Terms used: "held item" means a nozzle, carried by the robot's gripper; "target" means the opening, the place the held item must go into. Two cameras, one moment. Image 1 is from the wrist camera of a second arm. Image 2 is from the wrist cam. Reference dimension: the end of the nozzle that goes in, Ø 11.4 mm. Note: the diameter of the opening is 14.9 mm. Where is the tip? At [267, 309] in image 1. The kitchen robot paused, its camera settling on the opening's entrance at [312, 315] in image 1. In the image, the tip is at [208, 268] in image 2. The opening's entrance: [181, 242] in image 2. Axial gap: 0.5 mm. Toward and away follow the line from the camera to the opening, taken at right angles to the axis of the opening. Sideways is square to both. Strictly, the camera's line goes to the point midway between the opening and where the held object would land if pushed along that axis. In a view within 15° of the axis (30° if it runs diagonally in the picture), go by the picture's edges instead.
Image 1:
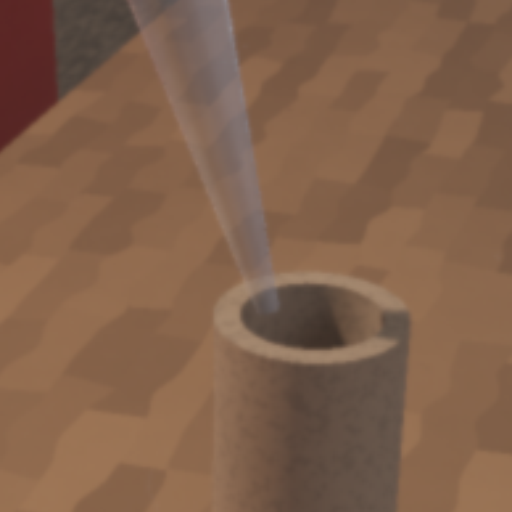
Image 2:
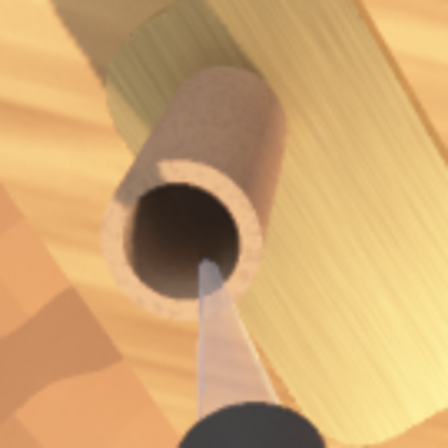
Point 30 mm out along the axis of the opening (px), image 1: [323, 19]
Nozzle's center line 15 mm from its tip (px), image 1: [228, 171]
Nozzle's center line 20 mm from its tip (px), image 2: [225, 348]
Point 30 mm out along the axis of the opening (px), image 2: [154, 308]
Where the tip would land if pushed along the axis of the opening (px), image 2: [208, 268]
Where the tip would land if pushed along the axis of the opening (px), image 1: [267, 313]
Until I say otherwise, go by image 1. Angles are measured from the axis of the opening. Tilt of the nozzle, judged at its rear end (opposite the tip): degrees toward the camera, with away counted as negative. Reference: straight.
-2°
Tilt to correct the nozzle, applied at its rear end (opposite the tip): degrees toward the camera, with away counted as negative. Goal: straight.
2°
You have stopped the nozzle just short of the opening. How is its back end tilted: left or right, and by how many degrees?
Left, 16°
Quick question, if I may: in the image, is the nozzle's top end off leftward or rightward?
It is off 16° leftward.
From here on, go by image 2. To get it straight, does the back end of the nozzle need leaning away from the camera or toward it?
Toward the camera
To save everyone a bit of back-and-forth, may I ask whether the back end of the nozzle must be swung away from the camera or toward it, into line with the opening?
Toward
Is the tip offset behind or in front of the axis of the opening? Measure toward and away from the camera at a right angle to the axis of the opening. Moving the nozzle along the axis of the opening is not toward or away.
Behind
